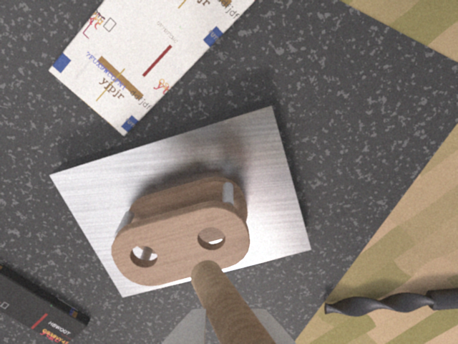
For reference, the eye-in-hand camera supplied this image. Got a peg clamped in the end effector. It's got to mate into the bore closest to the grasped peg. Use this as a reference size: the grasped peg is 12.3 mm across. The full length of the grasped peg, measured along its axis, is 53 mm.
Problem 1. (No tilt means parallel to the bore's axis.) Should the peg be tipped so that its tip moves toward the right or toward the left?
Its tip should move toward the right.

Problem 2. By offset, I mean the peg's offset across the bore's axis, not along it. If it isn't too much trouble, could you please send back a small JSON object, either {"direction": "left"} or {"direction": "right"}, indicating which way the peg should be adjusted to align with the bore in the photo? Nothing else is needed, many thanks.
{"direction": "right"}

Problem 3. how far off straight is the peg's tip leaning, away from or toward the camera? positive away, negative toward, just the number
+19.7°

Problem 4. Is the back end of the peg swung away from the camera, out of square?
No

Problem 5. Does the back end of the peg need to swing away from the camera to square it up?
Yes
